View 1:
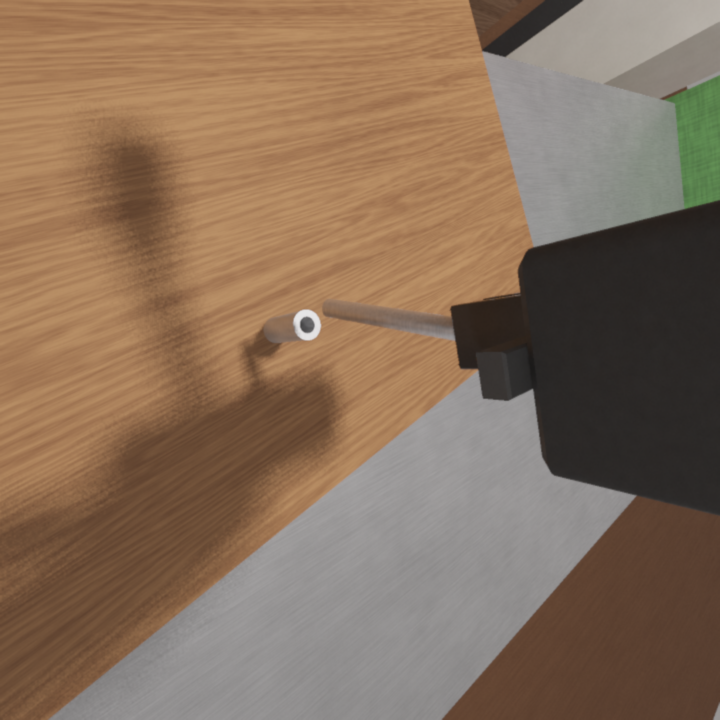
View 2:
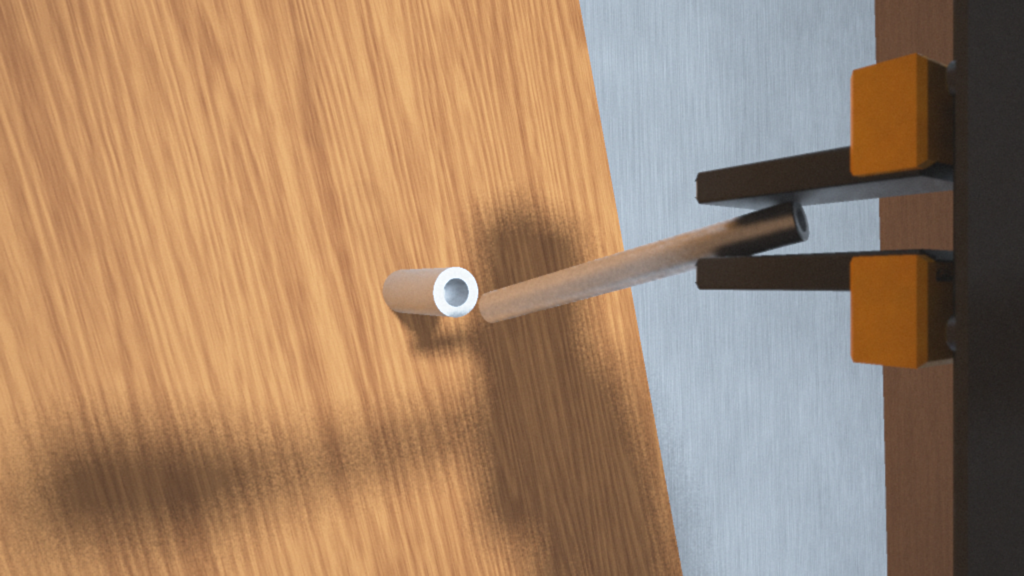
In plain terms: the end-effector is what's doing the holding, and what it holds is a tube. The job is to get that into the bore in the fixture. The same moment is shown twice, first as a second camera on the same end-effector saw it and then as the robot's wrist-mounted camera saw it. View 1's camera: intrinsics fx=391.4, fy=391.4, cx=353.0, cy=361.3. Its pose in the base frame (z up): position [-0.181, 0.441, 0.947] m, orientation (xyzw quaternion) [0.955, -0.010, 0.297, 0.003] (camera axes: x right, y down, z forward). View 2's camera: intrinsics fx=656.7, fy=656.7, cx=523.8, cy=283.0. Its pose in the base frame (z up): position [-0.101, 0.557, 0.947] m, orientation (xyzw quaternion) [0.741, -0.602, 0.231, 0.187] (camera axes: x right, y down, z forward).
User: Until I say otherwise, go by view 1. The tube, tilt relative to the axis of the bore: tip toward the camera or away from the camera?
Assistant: Toward
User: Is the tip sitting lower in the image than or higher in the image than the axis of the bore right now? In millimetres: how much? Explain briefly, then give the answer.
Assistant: Tip at (328, 308), bore at (307, 324)
Gap along the axis ≈ 30.4 mm
Pushed straight in, it lands at (298, 314)
Its miss has a component of 11.8 px up in the image
Scale that way ≈ 1.92 px/mm
Offset = 11.8 / 1.92 = 6.1 mm
Answer: 6.1 mm higher
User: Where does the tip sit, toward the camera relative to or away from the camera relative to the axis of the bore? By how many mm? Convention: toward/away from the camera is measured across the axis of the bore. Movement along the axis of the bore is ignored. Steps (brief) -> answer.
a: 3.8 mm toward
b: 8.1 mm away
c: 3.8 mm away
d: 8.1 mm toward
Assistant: View 1: tip at (328, 308), bore at (307, 324)
View 2: tip at (490, 307), bore at (456, 292)
Let g be the gap along the axis, d the offset away from view 1's camera, and s the offset downward in view 1
s ≈ -6.1 mm
In view 1 it looks 10.9 mm out along the axis: 0.47 g + 0.88 d + 0.03 s = 10.9
In view 2 it looks 4.0 mm across the axis (down is positive): -1.0 d - 0.03 s = 4.0
Solving: g = 30.7 mm, d = -3.8 mm
Answer: a
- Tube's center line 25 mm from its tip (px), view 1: (371, 315)
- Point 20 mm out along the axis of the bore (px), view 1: (326, 321)
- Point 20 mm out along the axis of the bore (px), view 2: (489, 293)
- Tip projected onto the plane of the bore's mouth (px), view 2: (438, 304)
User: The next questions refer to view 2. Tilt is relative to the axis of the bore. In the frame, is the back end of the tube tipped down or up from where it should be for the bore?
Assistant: up
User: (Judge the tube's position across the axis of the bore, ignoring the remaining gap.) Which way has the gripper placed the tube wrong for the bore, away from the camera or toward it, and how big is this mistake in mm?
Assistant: Toward the camera, 5.9 mm.
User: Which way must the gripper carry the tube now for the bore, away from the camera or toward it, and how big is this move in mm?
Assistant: Away from the camera, 5.9 mm.
